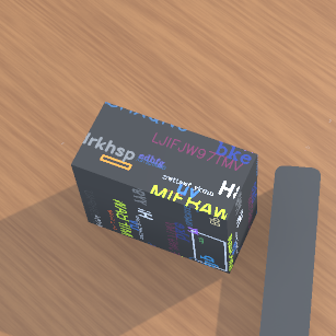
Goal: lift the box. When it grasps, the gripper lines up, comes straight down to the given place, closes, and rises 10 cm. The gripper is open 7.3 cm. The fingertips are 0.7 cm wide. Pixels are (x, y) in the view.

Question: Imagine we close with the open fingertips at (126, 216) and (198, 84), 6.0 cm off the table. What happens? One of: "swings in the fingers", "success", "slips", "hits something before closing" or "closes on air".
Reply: closes on air
